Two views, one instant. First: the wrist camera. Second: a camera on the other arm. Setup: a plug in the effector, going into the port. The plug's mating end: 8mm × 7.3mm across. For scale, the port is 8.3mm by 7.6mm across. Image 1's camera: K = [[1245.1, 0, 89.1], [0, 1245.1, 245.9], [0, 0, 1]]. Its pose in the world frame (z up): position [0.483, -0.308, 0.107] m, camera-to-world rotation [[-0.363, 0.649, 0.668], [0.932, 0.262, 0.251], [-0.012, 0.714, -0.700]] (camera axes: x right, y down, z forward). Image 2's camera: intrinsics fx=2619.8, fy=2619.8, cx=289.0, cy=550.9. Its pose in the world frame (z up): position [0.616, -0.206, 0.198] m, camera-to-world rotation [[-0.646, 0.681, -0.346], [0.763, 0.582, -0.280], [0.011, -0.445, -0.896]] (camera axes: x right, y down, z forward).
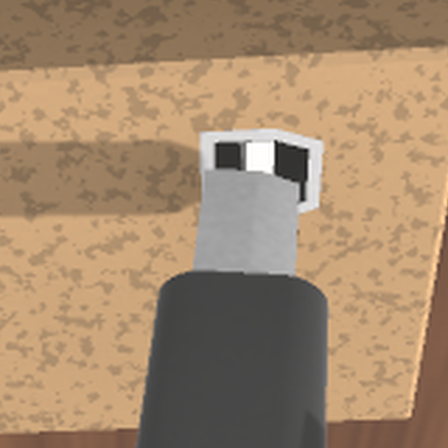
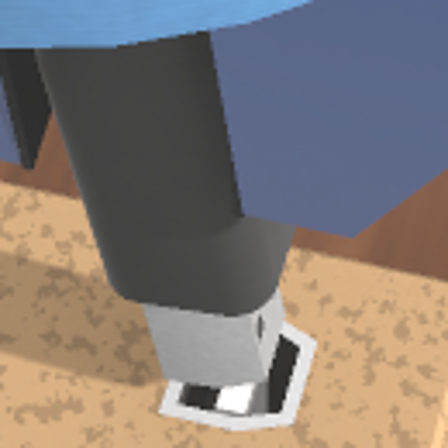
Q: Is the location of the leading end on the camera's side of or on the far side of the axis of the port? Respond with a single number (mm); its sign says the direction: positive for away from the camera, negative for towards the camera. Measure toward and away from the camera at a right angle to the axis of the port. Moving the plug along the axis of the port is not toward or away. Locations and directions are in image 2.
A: +0.3
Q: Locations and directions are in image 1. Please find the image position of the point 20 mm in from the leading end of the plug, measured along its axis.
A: (235, 407)
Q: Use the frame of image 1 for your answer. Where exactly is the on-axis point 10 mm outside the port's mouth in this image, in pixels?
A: (271, 267)
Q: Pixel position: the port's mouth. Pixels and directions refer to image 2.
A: (241, 368)
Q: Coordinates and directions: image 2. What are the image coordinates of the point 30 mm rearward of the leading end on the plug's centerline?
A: (160, 84)
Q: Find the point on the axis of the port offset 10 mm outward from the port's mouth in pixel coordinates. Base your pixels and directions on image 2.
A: (240, 296)
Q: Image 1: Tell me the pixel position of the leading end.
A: (251, 205)
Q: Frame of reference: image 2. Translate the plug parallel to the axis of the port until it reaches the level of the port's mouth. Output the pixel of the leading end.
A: (228, 365)
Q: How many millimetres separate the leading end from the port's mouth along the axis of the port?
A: 3.2 mm
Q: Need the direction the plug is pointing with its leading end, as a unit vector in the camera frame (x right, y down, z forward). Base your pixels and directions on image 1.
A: [0.15, -0.72, 0.68]
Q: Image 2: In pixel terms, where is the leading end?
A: (228, 342)
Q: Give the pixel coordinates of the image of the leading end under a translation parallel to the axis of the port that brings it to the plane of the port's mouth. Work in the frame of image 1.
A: (248, 178)
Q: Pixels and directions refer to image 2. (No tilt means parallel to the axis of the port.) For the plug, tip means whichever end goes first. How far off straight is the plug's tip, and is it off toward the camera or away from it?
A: 2°, toward the camera
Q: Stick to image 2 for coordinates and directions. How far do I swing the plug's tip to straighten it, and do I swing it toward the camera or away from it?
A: 2°, away from the camera
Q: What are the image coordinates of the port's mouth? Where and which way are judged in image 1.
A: (260, 177)
